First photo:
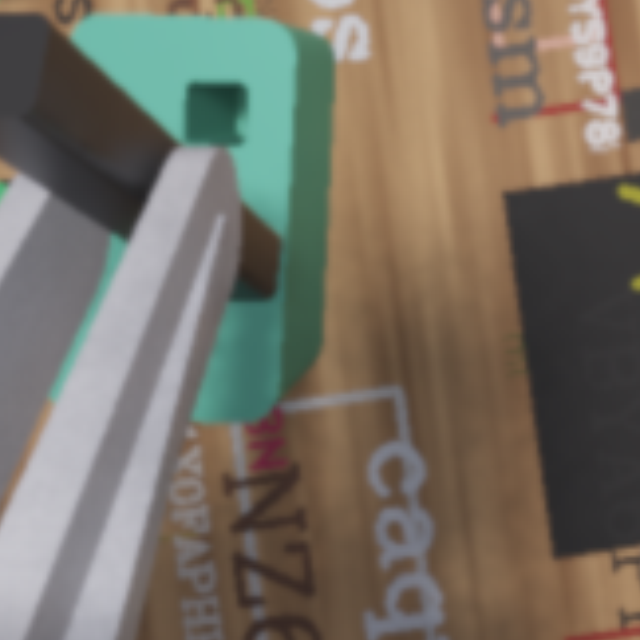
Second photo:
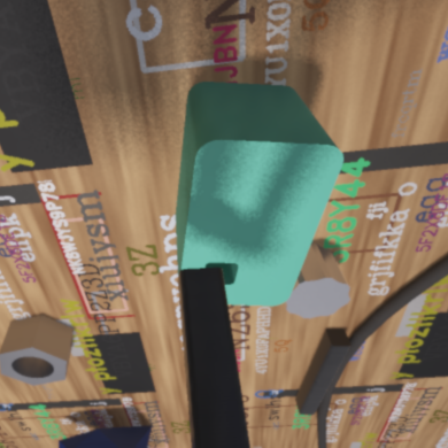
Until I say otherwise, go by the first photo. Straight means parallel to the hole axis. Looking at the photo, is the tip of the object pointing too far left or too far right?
It's pointing too far right.
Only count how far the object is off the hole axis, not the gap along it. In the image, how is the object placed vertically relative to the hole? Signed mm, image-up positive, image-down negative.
-21 mm
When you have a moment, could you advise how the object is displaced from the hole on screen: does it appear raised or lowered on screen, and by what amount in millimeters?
Lowered, 21 mm
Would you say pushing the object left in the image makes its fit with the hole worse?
No
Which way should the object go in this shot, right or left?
It should go left.
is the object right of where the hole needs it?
yes
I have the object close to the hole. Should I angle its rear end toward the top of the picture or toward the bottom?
Bottom
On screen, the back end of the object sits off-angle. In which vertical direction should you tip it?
Down
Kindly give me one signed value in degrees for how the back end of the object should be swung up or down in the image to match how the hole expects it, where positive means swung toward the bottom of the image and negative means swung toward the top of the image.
+21°
